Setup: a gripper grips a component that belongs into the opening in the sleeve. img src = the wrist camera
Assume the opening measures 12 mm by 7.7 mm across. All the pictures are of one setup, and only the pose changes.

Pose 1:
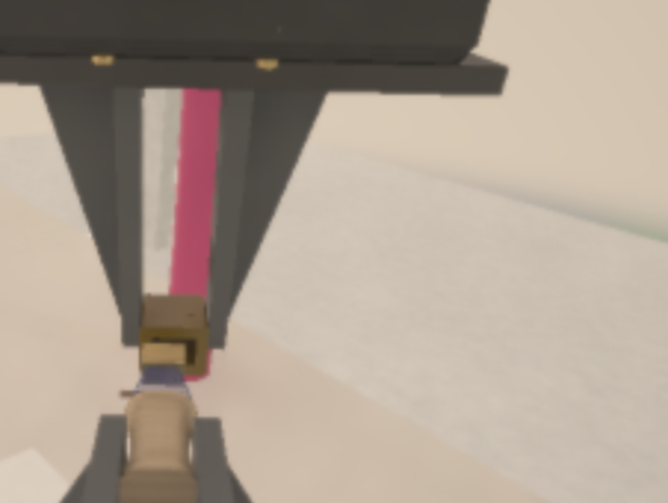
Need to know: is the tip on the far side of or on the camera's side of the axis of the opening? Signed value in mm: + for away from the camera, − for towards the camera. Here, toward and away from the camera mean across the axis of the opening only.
-1.6
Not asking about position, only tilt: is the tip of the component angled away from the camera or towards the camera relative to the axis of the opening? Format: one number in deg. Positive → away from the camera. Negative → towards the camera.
0
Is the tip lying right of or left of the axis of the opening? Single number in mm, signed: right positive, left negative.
-2.7
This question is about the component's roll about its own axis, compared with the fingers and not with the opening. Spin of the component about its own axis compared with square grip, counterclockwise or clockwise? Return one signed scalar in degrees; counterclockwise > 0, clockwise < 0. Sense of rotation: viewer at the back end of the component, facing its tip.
0
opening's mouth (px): [173, 351]
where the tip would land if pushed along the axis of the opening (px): [163, 346]

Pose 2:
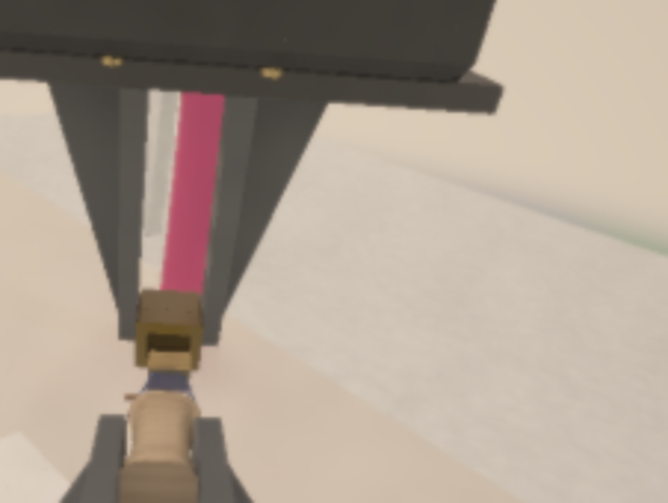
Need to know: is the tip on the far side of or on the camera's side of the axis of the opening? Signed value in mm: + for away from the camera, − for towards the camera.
-0.2
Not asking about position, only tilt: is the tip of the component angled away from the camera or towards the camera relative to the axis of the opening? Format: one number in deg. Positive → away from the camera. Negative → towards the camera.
5
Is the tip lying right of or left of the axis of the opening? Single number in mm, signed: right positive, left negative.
0.6
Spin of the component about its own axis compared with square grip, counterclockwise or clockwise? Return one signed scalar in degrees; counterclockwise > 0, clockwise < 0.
0
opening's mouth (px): [168, 347]
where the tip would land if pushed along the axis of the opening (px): [170, 346]
